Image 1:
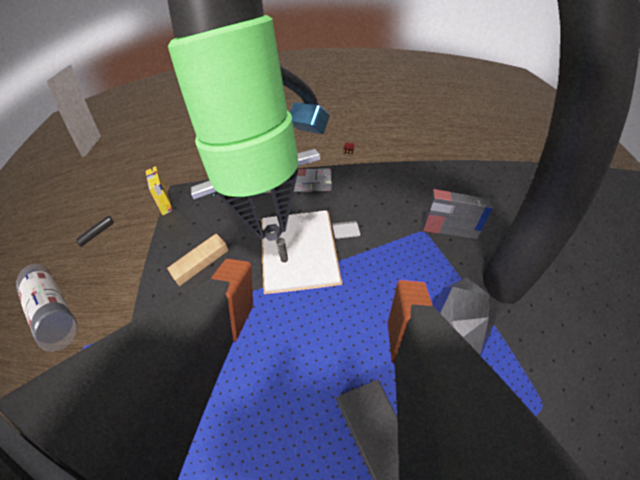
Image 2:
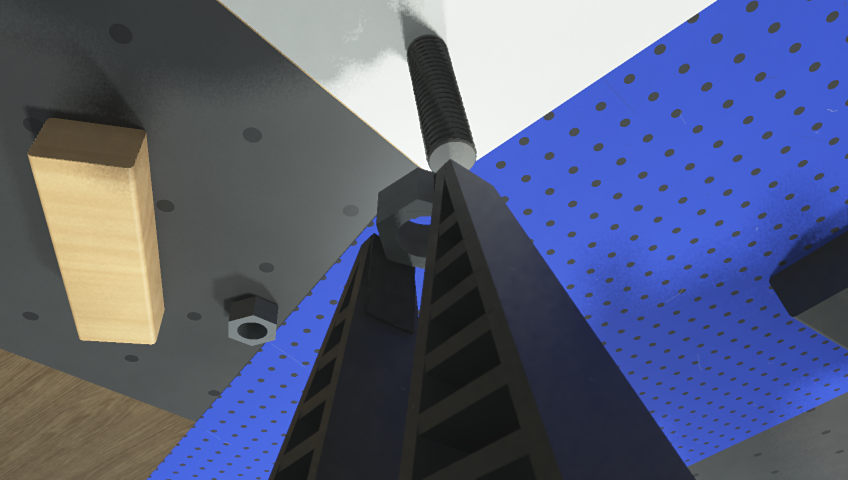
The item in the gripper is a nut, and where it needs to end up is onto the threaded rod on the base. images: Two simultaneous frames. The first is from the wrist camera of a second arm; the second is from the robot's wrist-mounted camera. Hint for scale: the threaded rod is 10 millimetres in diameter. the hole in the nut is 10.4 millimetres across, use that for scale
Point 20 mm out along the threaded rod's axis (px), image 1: (278, 229)
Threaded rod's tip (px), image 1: (280, 241)
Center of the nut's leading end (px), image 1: (273, 235)
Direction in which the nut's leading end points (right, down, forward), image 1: [0.09, 0.66, 0.75]
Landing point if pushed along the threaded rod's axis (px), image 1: (274, 240)
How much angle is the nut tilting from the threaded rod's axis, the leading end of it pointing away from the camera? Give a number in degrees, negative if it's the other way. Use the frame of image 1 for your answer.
-7.7
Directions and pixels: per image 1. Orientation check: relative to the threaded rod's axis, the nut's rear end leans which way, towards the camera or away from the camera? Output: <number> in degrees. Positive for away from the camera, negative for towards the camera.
7.7
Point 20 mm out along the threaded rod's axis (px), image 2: (471, 238)
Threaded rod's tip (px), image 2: (452, 159)
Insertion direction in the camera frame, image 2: [-0.13, -0.76, 0.64]
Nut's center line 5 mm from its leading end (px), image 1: (272, 231)
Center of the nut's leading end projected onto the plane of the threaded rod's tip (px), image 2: (420, 171)
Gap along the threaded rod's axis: 8.9 mm
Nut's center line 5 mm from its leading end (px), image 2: (426, 223)
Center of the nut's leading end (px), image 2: (426, 204)
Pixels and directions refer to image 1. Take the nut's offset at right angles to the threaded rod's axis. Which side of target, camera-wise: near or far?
Far.
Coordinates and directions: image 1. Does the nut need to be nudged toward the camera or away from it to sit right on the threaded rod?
Toward it
